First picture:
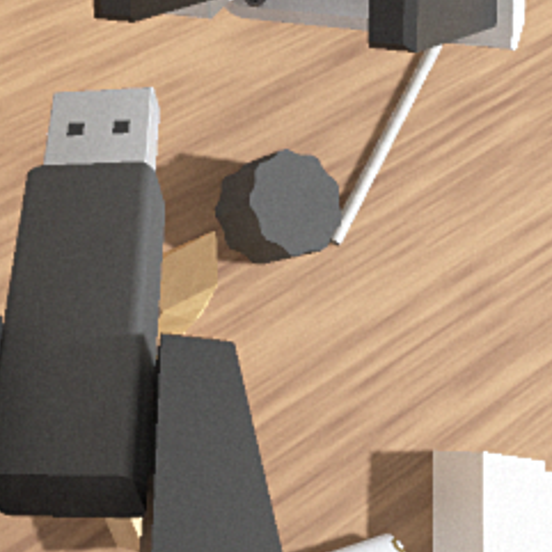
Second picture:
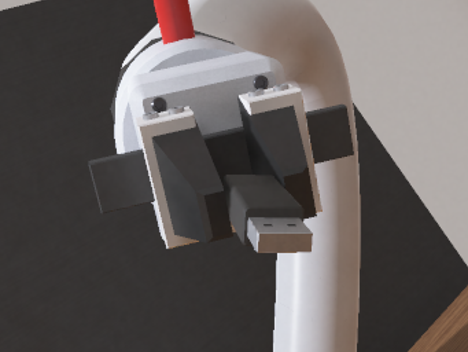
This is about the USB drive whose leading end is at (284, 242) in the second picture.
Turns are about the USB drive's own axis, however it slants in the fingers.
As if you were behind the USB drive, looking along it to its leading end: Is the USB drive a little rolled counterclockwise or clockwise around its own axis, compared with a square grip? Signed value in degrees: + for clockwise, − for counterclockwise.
-14
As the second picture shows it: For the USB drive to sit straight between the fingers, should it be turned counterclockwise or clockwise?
Counterclockwise
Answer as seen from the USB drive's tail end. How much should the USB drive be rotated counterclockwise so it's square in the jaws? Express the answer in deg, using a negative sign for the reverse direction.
-14
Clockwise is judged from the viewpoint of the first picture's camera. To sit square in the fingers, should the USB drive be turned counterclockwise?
No
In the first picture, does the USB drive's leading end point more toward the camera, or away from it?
Away
